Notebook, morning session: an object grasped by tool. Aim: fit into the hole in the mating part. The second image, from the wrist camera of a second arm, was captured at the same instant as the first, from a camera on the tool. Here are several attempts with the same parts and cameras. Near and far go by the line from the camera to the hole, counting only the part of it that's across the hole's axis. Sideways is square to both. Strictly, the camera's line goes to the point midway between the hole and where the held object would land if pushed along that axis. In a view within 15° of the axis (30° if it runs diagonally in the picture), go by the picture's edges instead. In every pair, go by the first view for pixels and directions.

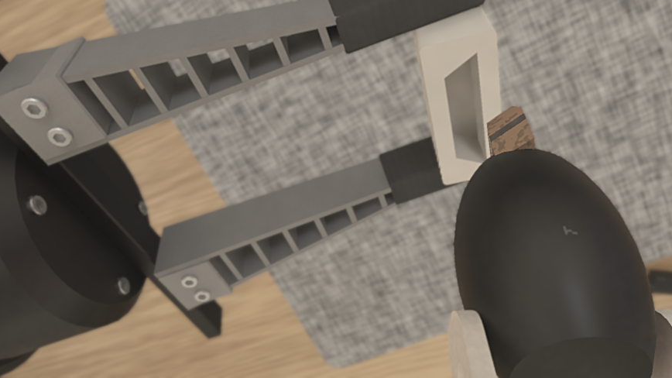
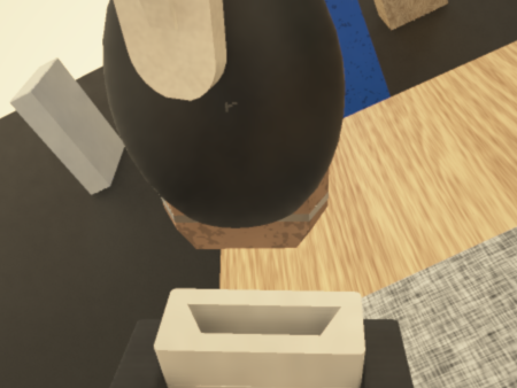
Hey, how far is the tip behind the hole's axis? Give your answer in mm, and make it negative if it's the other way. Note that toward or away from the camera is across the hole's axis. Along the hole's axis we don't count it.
-1.2
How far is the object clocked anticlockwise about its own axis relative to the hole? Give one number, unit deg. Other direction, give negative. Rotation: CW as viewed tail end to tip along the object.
+1.6
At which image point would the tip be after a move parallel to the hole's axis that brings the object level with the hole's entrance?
(482, 106)
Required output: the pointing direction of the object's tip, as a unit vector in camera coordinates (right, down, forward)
[0.05, -0.67, 0.74]

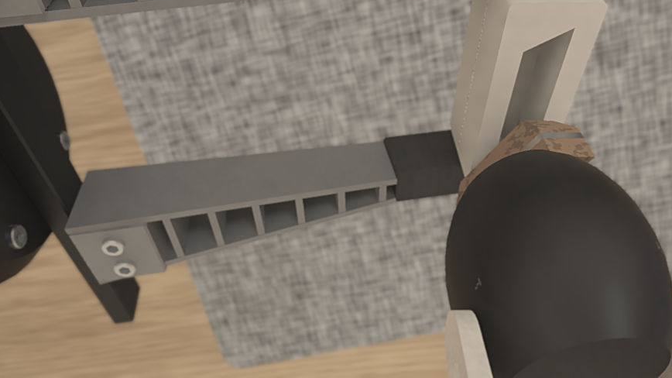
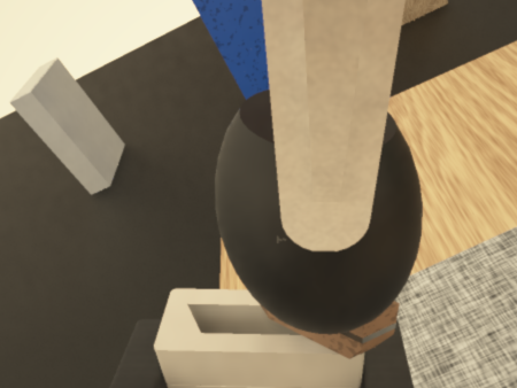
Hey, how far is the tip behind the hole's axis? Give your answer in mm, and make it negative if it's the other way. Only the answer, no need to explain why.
+7.4
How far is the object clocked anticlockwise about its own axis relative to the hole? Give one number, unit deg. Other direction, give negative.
-30.2
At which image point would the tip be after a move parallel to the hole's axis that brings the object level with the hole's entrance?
(497, 153)
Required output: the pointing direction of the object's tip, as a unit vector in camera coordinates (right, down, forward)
[0.02, -0.67, 0.75]

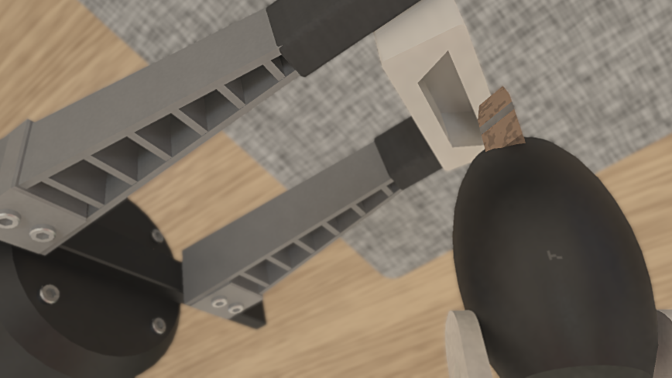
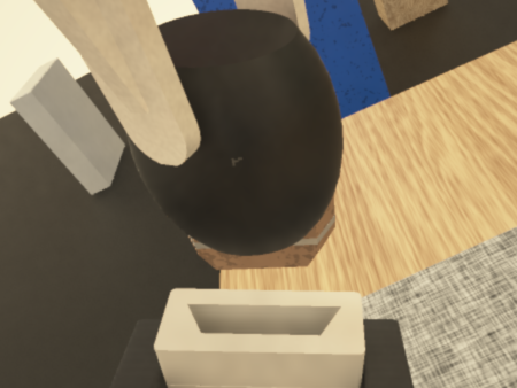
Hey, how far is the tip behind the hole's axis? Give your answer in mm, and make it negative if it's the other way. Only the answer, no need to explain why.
-0.1
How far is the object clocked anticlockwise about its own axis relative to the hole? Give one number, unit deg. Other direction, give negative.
+0.3
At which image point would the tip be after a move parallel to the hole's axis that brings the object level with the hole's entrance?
(488, 95)
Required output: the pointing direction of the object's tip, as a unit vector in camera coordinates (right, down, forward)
[0.00, -0.80, 0.60]

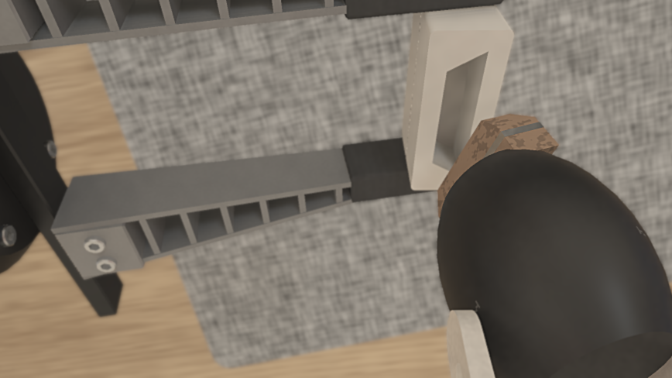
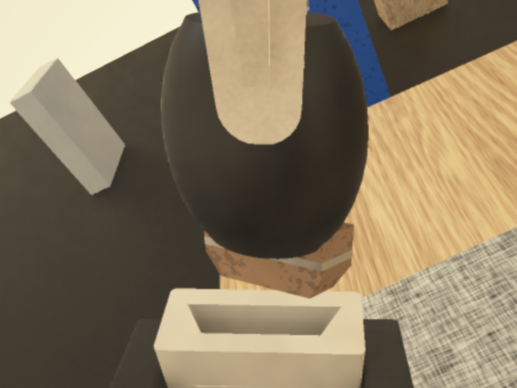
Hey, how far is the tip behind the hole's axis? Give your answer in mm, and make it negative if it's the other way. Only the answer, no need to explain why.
+2.1
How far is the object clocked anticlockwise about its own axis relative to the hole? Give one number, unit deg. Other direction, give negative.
-20.4
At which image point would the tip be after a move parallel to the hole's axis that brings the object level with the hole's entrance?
(457, 128)
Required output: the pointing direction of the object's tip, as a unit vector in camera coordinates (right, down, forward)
[-0.17, -0.66, 0.74]

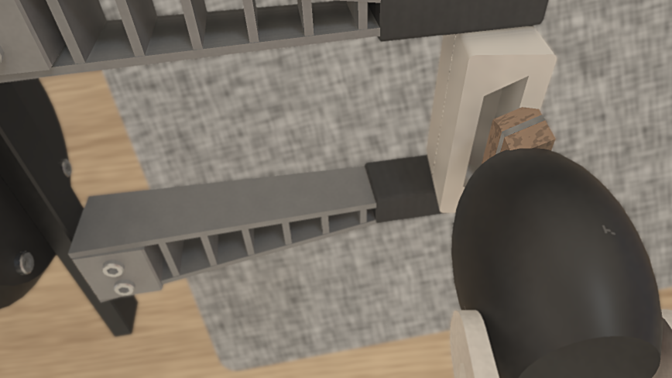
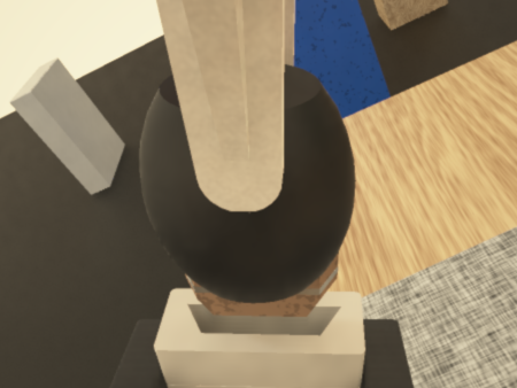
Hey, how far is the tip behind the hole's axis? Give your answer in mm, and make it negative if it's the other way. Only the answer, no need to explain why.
0.0
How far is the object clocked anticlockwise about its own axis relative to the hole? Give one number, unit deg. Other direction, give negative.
0.0
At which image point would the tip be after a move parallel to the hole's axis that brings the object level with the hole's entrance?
(490, 144)
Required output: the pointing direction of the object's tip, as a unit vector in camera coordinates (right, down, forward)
[0.00, -0.67, 0.74]
